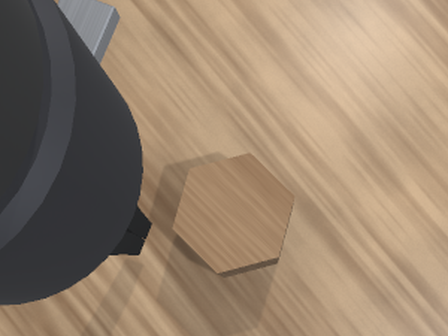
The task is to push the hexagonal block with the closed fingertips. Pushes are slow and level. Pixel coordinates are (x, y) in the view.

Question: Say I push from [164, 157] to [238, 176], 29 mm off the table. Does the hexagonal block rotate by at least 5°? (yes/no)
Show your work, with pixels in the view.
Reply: In the view, it goes mostly right.
The center of mass is at [236, 219]. Projected to the push's height, it's at [235, 215].
The push's line passes above the center of mass.
Pushing right, above the center of mass, turns it clockwise.
Answer: yes
